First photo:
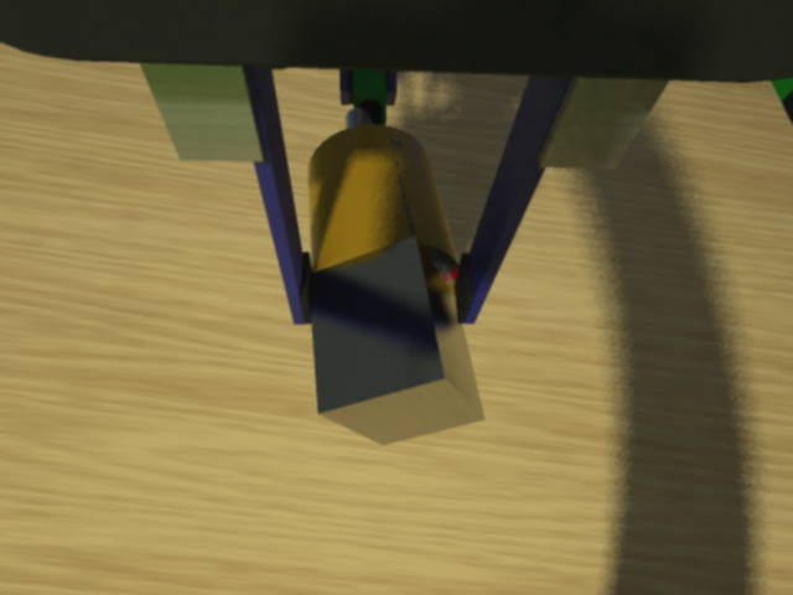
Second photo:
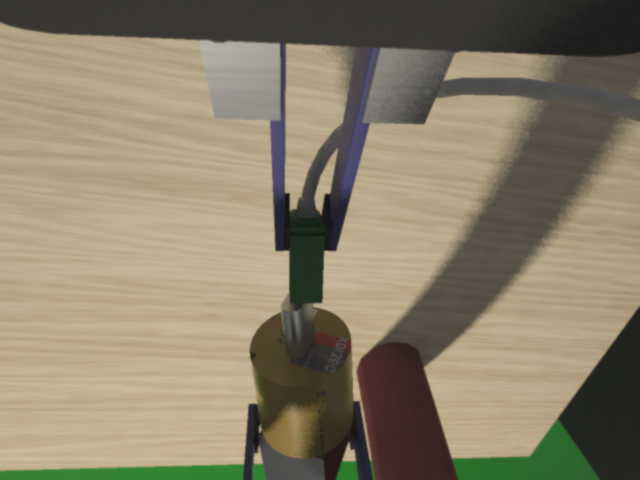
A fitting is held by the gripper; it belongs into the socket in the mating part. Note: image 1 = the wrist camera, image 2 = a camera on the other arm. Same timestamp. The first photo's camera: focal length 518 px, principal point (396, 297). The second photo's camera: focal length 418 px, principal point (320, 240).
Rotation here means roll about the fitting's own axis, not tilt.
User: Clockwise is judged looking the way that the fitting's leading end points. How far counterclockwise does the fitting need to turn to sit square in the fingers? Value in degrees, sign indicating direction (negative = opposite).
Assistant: -25
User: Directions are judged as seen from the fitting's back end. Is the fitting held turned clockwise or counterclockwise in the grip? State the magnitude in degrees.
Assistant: 25° counterclockwise
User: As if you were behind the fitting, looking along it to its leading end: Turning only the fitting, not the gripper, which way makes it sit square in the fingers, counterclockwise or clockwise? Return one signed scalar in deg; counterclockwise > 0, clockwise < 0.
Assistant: -25
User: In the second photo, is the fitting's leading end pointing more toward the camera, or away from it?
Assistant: toward
